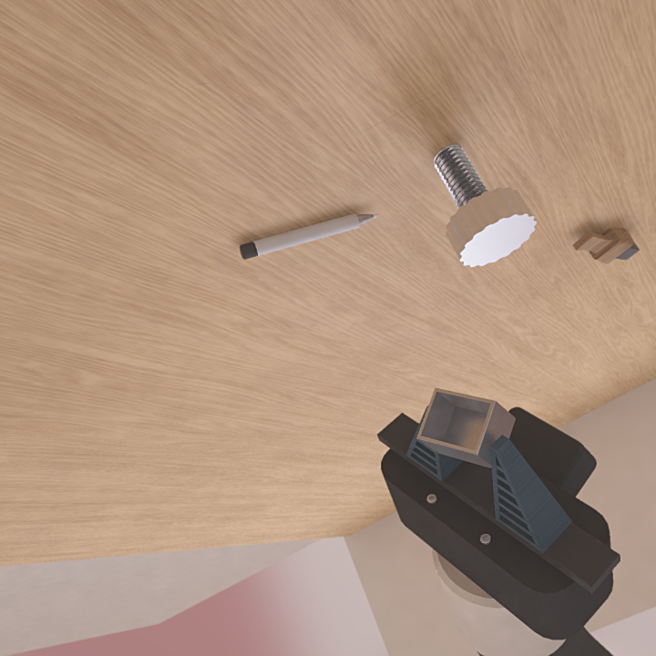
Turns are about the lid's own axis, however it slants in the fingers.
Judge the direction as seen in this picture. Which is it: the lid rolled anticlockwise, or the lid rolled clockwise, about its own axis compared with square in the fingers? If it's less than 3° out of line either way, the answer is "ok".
anticlockwise
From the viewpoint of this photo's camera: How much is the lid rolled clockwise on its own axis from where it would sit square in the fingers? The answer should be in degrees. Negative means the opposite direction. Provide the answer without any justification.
-16
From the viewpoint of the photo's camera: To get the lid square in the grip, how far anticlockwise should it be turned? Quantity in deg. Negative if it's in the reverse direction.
-16
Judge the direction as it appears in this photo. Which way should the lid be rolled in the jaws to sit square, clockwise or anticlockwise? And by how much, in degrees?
16° clockwise
